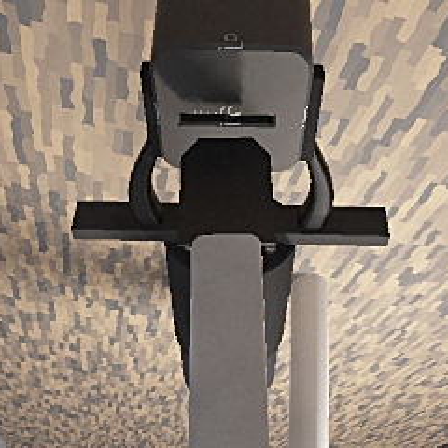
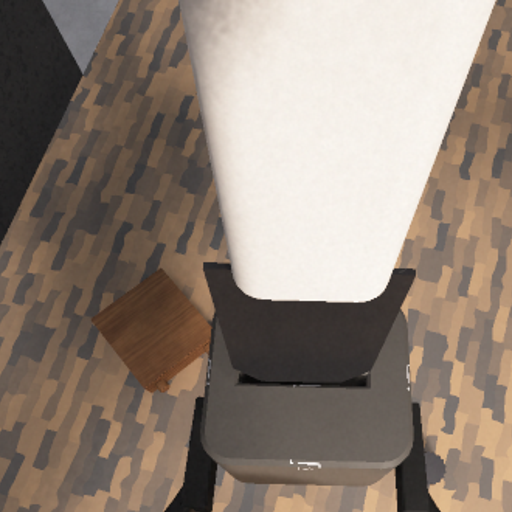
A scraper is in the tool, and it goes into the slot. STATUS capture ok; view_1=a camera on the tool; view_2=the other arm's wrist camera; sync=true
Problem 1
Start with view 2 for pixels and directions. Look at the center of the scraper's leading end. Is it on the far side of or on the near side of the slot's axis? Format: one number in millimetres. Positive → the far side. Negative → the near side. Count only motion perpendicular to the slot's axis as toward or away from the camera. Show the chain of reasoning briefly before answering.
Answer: View 2: tip at (301,380), slot at (302,377)
View 1: tip at (225,138), slot at (226,120)
Let g be the gap along the axis, d the offset away from view 2's camera, and s the offset to the right in view 2
s ≈ -0.4 mm
In view 2 it looks -0.6 mm out along the axis: 0.33 g + 0.94 d + 0.01 s = -0.6
In view 1 it looks 5.0 mm out along the axis: 0.61 g - 0.79 d - 0.06 s = 5.0
Solving: g = 5.0 mm, d = -2.4 mm
=> -2.4
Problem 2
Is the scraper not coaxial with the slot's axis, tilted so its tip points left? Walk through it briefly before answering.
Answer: Tip at (301,380)
50 mm back along its center line: (313,231)
If it were straight, that would be at (298,236)
The difference has a component of 15.8 px right
At about 8.76 px/mm, that's 15.8 / 8.76 = 1.8 mm
Its tail end leans asin(1.8 / 50) = 2° that way, so its tip points left
=> yes
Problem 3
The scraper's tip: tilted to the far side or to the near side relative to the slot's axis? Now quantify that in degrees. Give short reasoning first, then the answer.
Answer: If it were straight, the scraper would be seen about 19° from end-on
It's seen about 20° from end-on
Its tail end leans 20 - 19 = 1° to the far side, so its tip points to the near side
=> near side, 1°
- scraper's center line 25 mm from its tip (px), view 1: (226,198)
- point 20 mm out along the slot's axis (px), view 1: (224,167)
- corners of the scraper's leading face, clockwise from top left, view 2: (262,379), (338,380), (338,382), (262,381)
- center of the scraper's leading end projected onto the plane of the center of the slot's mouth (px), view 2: (301,388)
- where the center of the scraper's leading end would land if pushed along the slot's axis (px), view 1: (225,127)
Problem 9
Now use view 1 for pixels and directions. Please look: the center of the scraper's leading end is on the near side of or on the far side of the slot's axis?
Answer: far side
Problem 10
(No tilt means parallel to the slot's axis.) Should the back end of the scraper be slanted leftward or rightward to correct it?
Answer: It should be slanted leftward.
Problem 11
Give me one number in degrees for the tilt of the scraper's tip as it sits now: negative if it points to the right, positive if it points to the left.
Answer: +2°
